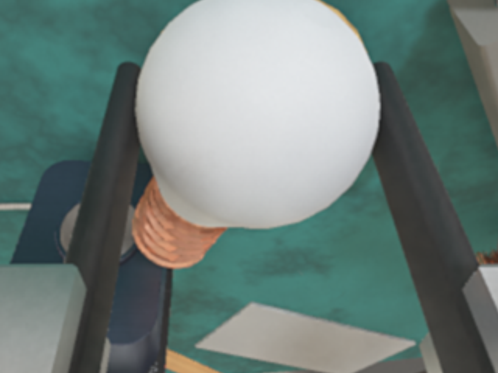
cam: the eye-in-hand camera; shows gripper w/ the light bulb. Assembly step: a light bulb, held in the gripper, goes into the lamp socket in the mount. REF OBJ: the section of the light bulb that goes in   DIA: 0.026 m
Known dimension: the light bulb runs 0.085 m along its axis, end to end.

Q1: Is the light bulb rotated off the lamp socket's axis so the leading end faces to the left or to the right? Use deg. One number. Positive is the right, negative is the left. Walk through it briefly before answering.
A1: Leading end at (170, 230)
50 mm back along its center line: (240, 129)
If it were straight, that would be at (170, 114)
The difference has a component of 66.5 px to the right
At about 4.12 px/mm, that's 66.5 / 4.12 = 16.1 mm
Its rear end leans asin(16.1 / 50) = 19° that way, so its leading end points to the left
Final answer: -19

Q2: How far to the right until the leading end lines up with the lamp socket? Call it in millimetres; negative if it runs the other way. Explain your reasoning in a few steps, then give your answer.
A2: Leading end at (170, 230), lamp socket at (100, 227)
Gap along the axis ≈ 20.0 mm
Pushed straight in, it lands at (170, 262)
Its miss has a component of 66.4 px to the right
Scale that way ≈ 2.94 px/mm
Offset = 66.4 / 2.94 = 22.6 mm
Final answer: -22.6

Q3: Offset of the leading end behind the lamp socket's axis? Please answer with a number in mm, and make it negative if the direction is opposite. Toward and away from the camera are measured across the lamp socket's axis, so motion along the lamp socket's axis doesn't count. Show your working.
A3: Leading end at (170, 230), lamp socket at (100, 227)
Gap along the axis ≈ 20.0 mm
Pushed straight in, it lands at (170, 262)
Its miss has a component of 45.3 px toward the viewer
Scale that way ≈ 2.55 px/mm
Offset = 45.3 / 2.55 = 17.8 mm
Final answer: -17.8

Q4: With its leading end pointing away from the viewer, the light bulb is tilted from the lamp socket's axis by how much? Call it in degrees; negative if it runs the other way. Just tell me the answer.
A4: +5

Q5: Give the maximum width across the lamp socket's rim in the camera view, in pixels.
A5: 81 px

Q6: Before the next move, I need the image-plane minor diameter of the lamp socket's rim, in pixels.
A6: 65 px

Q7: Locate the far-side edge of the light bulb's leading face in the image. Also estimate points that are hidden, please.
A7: (166, 197)

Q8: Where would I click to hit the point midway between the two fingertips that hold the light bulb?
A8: (252, 84)

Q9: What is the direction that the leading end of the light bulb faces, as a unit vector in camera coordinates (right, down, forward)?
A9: [-0.41, 0.66, 0.63]

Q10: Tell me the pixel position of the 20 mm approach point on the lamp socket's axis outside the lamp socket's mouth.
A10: (94, 194)
